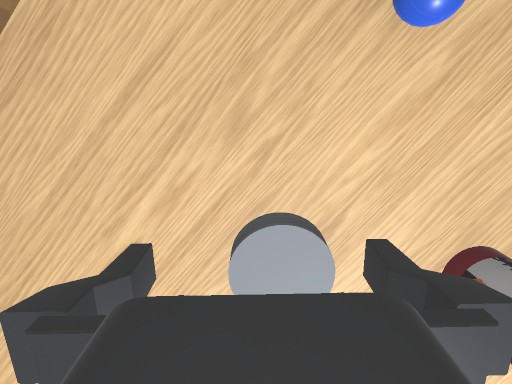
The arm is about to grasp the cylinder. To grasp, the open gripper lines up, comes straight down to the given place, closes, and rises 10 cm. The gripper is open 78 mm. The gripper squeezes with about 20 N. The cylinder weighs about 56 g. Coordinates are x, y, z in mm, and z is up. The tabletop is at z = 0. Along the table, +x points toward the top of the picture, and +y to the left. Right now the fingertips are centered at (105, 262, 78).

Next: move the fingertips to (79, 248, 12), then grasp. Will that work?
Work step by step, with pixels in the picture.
Open fingertips: (215, 246) and (346, 243)
Their height above the table: 12 mm
Way in: clear.
The fingers overlap it by 8 mm from their tips.
Width at the pads: 59 mm
Once gripped, the pads press on it about 10° from head-on.
Weight: about 56 g
Center of mass: (280, 265), 15 mm horizontally from the middle of where it's gripped
The pads can hold that.
Answer: Yes.
